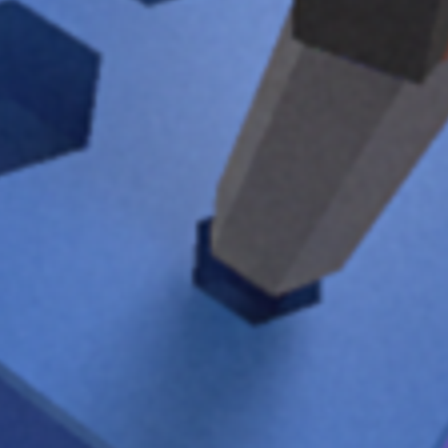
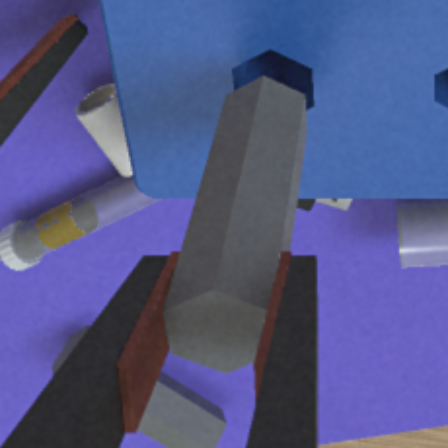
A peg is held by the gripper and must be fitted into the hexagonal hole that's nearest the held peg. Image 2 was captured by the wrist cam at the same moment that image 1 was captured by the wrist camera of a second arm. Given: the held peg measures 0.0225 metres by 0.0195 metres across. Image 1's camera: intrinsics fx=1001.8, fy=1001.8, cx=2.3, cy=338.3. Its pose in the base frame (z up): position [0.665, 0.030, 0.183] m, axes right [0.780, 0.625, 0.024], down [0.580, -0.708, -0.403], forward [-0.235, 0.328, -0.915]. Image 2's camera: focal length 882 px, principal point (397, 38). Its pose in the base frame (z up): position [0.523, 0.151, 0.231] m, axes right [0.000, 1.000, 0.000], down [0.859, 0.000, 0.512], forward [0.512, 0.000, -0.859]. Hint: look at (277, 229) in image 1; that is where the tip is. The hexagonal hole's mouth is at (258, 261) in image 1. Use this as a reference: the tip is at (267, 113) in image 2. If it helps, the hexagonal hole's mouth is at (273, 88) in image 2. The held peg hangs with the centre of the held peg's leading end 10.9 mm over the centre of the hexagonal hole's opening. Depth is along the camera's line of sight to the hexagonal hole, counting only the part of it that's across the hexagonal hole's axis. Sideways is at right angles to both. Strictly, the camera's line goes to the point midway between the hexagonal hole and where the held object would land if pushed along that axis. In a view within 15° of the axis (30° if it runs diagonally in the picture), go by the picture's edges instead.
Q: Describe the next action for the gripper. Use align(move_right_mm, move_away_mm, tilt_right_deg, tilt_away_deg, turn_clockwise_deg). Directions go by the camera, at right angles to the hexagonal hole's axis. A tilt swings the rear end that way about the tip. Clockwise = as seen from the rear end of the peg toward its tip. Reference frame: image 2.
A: align(0.2, -0.3, 0, 0, 0)
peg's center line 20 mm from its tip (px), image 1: (318, 154)
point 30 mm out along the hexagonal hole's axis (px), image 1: (315, 156)
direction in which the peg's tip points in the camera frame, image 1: [-0.03, 0.40, 0.91]
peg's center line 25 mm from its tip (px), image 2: (253, 178)
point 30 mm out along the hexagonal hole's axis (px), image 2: (257, 160)
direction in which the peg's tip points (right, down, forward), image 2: [0.00, -0.51, 0.86]
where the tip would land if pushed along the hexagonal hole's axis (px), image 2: (272, 88)
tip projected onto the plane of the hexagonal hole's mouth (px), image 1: (258, 263)
